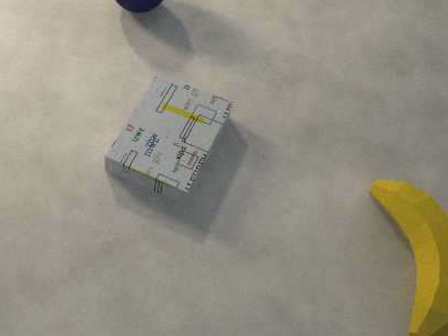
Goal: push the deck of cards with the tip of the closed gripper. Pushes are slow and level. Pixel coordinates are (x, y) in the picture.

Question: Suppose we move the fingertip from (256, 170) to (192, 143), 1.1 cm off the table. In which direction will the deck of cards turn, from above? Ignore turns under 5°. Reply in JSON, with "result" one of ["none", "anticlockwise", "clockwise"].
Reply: {"result": "none"}
